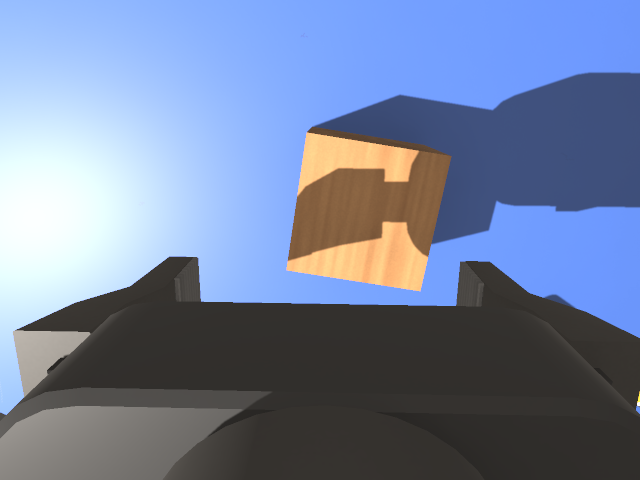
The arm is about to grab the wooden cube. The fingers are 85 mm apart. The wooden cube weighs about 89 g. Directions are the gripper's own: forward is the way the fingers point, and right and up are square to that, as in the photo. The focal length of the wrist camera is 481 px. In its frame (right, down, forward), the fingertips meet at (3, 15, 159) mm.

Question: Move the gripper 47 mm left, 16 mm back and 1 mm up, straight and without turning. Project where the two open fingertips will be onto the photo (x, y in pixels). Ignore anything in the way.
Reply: (30, 295) and (313, 300)

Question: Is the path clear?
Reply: Yes

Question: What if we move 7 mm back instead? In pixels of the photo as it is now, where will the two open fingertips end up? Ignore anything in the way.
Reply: (194, 290) and (462, 294)

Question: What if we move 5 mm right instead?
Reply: (214, 283) and (471, 287)

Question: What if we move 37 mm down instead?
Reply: (206, 381) and (448, 386)

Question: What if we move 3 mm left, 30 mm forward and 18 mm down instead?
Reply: (214, 298) and (426, 302)

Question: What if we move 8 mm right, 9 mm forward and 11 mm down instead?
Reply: (231, 303) and (471, 307)

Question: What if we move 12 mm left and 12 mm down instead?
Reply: (166, 315) and (418, 319)

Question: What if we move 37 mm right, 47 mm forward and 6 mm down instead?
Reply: (316, 258) and (516, 262)

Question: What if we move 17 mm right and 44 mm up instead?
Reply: (246, 147) and (526, 150)
